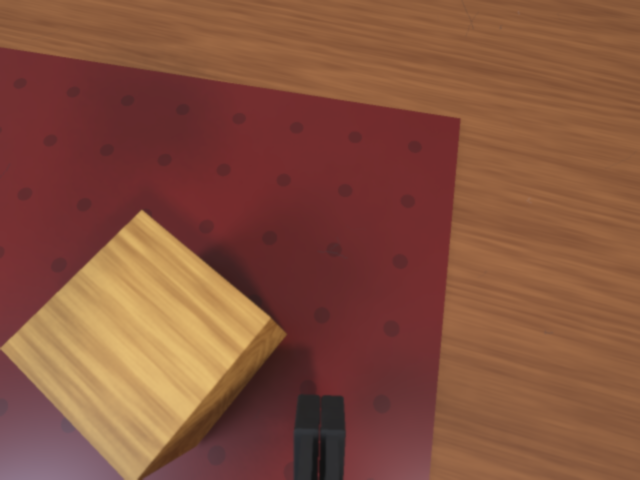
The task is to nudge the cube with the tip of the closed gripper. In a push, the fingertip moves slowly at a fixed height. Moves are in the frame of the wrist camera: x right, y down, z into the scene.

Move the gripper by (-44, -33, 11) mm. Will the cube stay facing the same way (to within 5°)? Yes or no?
No

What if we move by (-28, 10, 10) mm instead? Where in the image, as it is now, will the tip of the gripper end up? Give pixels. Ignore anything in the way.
(243, 439)

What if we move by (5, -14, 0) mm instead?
(335, 384)

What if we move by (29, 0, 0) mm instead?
(404, 424)
